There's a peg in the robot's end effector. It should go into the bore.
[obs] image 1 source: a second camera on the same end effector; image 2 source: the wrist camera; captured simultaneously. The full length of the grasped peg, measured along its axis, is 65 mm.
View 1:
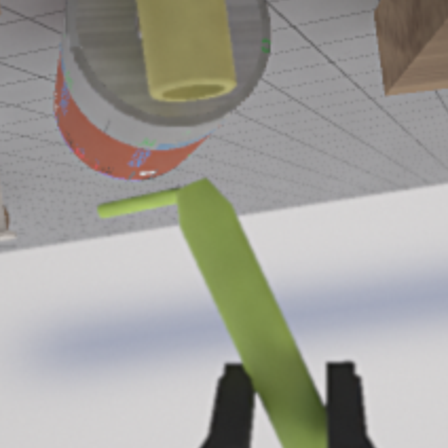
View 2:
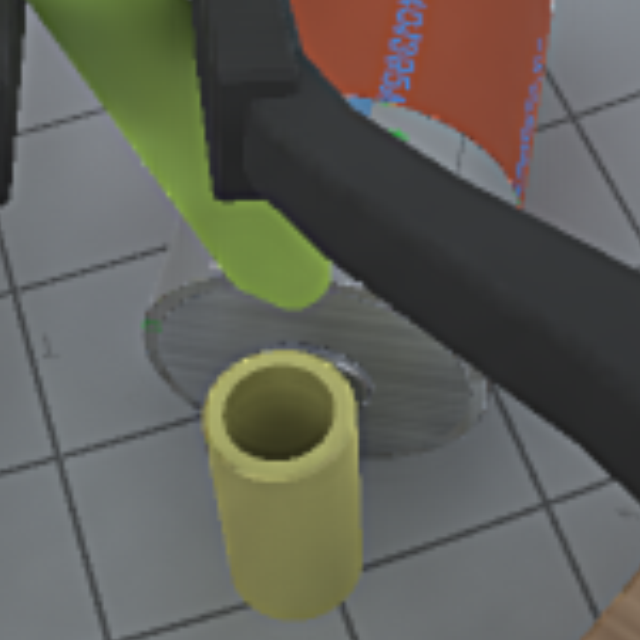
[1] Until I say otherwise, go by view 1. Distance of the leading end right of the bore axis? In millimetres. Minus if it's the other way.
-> -2.3
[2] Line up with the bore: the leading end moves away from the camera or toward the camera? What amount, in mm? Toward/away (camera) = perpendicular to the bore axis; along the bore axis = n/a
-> Toward, 4.5 mm
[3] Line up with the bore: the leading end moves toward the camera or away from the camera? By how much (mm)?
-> Toward, 4.5 mm
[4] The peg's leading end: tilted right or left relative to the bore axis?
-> Left
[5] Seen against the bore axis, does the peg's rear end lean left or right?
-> Right
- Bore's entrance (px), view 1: [193, 91]
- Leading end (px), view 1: [191, 185]
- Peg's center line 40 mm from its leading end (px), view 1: [301, 422]
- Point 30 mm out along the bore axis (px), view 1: [221, 293]
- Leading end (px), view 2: [299, 280]
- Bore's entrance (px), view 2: [278, 412]
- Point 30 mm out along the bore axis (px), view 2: [252, 198]
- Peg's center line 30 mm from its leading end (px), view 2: [142, 49]
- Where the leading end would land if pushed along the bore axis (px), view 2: [307, 366]
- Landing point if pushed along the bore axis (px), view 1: [179, 99]
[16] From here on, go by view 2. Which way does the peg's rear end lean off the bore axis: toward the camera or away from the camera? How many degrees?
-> Away, 0.9°
